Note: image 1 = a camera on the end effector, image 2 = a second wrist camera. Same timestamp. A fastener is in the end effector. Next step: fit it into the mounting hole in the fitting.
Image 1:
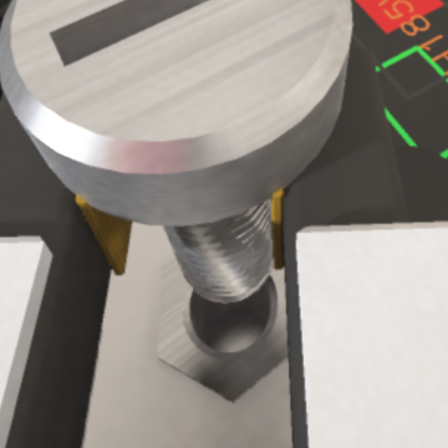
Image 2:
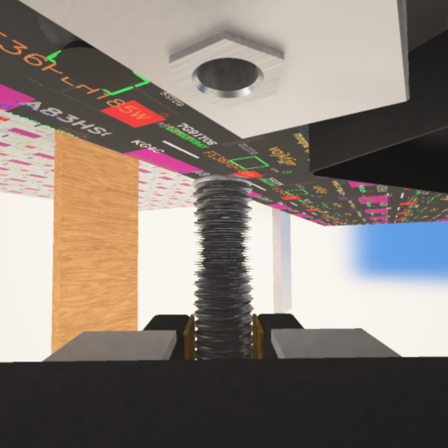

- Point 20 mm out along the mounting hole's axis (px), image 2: [228, 139]
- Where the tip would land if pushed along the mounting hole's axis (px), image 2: [221, 81]
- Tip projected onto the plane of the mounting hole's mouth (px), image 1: [237, 299]
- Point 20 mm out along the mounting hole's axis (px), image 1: [223, 276]
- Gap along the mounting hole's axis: 33.7 mm
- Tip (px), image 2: [222, 181]
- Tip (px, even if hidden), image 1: [227, 251]
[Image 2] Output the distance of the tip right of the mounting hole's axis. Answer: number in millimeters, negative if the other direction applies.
-1.9
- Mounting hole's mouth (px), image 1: [229, 302]
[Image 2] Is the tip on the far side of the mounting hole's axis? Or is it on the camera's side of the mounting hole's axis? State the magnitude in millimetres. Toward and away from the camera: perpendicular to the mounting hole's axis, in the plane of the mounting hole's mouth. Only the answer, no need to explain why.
0.6 mm to the far side
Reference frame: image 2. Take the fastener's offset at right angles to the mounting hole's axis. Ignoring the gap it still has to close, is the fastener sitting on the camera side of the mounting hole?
No
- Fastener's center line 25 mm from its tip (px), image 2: [223, 257]
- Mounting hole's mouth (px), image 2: [227, 80]
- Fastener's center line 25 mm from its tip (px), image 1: [217, 200]
